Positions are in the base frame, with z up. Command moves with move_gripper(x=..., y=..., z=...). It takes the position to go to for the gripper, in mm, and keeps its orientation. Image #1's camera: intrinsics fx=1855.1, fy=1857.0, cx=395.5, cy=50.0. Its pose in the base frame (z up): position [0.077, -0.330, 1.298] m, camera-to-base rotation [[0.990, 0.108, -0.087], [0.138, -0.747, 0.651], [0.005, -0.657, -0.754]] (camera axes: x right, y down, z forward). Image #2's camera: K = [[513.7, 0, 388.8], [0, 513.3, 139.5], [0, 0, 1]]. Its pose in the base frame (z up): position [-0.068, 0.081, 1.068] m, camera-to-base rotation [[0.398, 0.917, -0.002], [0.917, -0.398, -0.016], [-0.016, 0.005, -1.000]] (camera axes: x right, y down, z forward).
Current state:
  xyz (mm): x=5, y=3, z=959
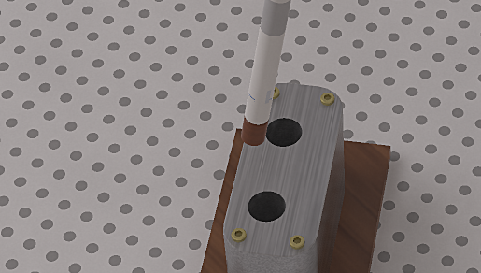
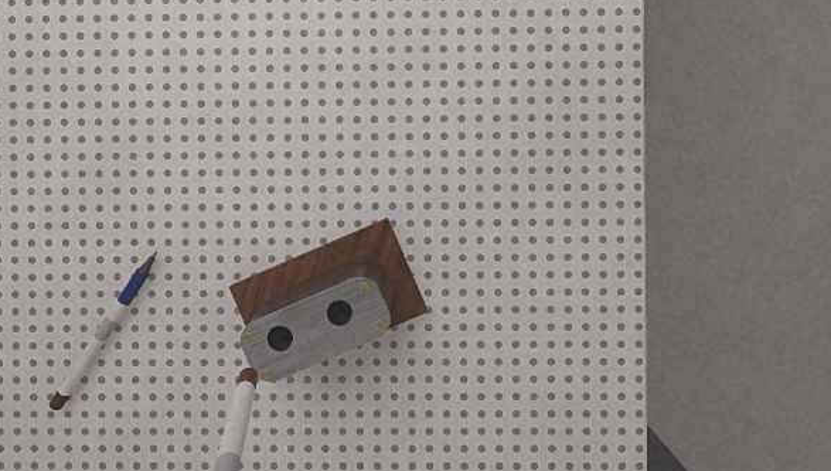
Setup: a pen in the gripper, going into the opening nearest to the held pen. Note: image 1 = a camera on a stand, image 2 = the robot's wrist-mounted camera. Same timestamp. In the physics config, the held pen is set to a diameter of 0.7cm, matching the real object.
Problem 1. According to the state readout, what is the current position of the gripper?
x=5, y=3, z=959
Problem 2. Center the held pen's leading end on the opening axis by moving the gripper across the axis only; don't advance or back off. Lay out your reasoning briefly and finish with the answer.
Now at x=5, y=3, z=959
Move by x=2, y=3, z=0
x: 5 + 2 = 7
y: 3 + 3 = 6
z: 959 + 0 = 959
Answer: move_gripper(x=7, y=6, z=959)
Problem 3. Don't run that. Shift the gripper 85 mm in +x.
move_gripper(x=90, y=3, z=959)
